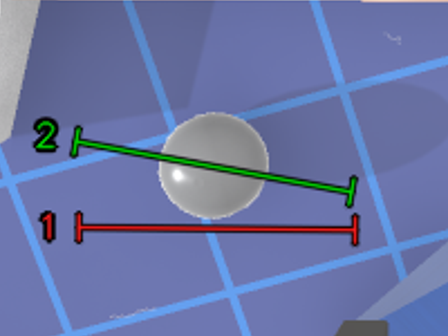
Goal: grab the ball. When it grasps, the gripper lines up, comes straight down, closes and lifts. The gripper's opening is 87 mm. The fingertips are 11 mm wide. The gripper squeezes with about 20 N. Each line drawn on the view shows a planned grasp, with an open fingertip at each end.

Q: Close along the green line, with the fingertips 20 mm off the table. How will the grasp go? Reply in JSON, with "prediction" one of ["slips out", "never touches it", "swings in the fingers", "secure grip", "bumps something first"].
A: {"prediction": "secure grip"}
